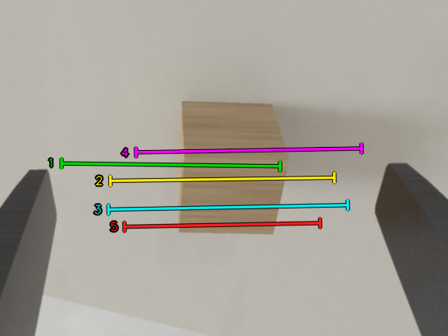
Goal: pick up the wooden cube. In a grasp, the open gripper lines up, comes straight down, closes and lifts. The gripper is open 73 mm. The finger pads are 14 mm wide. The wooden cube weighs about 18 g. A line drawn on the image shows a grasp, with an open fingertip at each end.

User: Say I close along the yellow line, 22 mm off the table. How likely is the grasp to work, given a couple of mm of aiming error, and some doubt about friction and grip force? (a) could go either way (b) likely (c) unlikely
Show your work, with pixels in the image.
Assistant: Open fingertips: (110, 180) and (334, 177)
Way in: clear.
The fingers overlap it by 9 mm from their tips.
Width at the pads: 31 mm
Once gripped, the pads press on it head-on.
Weight: about 18 g
Center of mass: (226, 166), 0 mm horizontally from the middle of where it's gripped
The pads can hold that.
Answer: b
